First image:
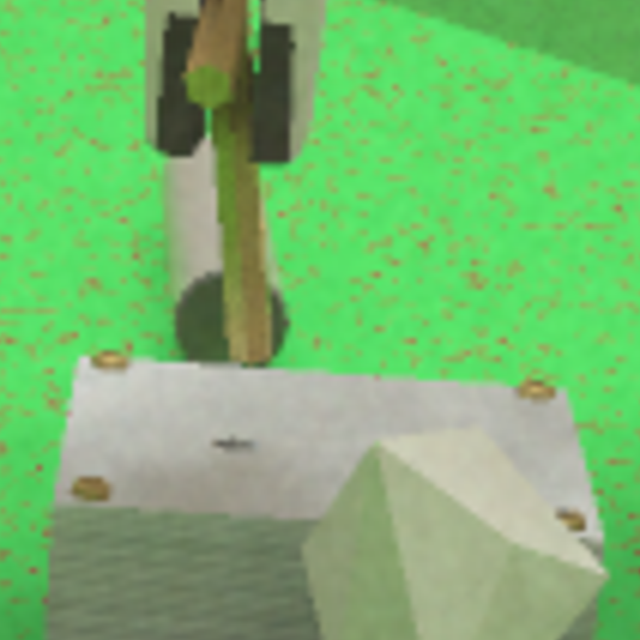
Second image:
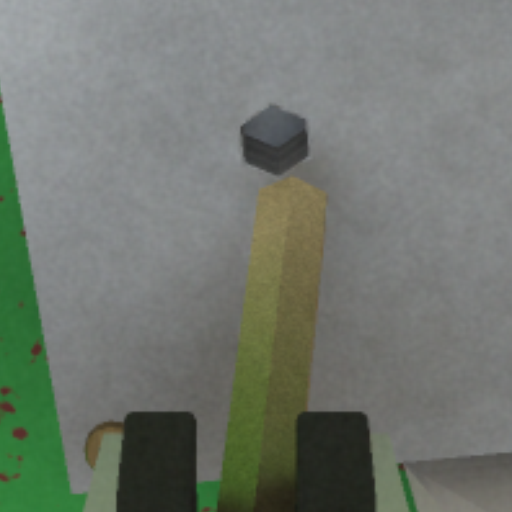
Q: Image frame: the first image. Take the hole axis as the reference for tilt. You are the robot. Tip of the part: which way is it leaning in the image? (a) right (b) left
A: a
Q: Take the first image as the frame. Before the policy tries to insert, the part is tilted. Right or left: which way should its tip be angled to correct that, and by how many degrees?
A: Left, 7 degrees
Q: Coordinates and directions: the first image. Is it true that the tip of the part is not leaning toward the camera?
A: Yes
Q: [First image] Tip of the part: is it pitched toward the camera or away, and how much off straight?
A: Away, 19°
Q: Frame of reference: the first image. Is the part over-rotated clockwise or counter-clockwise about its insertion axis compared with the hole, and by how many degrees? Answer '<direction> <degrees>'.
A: clockwise 6
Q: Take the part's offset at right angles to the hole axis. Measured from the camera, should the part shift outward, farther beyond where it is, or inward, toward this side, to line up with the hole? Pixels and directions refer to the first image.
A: Outward
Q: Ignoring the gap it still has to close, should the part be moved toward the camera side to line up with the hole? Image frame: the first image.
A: No
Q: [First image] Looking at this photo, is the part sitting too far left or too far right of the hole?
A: It's sitting too far right.
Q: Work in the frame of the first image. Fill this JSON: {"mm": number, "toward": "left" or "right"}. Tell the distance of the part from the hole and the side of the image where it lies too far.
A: {"mm": 1.5, "toward": "right"}
